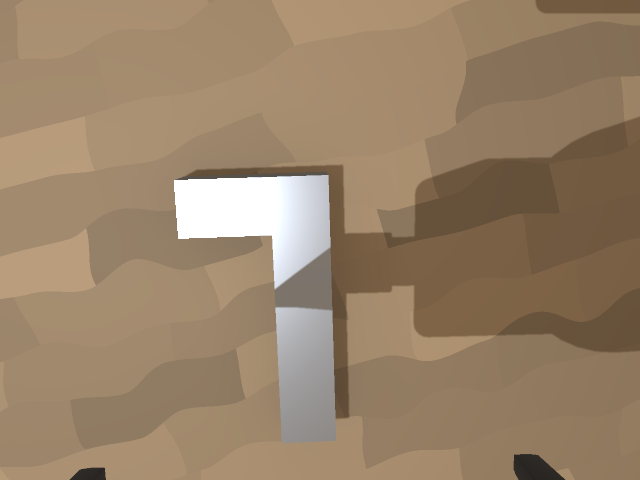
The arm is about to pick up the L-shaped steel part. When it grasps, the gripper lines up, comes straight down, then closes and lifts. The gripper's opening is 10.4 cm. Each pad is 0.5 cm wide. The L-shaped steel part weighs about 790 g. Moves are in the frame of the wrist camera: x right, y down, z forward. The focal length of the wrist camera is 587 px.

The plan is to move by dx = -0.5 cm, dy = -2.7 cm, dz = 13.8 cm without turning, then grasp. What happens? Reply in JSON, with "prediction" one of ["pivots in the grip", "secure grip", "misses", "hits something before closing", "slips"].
{"prediction": "secure grip"}
